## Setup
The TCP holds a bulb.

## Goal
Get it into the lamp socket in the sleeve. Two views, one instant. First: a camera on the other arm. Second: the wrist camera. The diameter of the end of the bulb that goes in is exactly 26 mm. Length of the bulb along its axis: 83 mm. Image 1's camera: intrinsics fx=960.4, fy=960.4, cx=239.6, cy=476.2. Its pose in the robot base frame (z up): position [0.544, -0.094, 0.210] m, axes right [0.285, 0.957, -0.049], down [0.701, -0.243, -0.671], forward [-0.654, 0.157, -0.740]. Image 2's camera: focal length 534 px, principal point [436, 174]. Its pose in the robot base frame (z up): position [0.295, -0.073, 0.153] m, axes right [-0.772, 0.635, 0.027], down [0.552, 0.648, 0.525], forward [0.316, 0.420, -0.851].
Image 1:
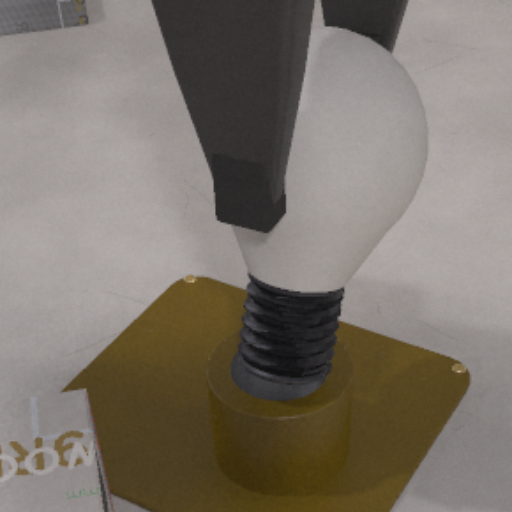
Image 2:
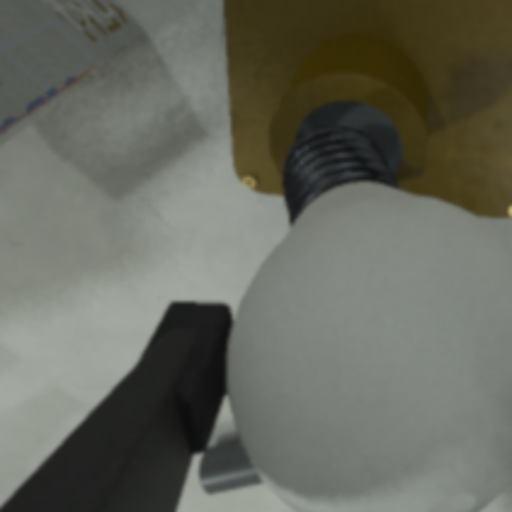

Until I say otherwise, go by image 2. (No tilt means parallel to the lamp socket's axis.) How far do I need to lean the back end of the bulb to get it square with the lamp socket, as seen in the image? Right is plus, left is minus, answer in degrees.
-18°
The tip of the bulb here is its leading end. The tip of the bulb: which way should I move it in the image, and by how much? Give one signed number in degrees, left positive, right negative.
-18°
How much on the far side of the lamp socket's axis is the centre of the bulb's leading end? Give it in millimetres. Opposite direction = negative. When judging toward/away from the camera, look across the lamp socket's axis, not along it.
3.6
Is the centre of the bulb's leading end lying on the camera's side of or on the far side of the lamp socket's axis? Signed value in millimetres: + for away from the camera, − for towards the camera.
3.6
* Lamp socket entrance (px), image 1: [279, 366]
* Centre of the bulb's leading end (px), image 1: [283, 364]
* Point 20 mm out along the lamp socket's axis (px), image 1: [278, 308]
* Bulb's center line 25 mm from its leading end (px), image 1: [297, 276]
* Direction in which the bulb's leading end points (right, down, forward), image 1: [-0.11, 0.84, 0.53]
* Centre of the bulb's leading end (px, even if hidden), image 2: [333, 169]
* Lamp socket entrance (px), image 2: [349, 150]
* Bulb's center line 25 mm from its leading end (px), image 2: [354, 230]
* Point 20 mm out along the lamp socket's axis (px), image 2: [339, 193]
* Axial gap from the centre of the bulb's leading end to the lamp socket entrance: 4.7 mm
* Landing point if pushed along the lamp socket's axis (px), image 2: [335, 159]
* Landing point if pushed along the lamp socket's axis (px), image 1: [283, 377]
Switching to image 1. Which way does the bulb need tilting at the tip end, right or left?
Right
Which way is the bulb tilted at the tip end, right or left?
Left
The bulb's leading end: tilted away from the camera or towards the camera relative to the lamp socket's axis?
Towards
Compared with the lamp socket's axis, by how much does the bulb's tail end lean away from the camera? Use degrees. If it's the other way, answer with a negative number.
15
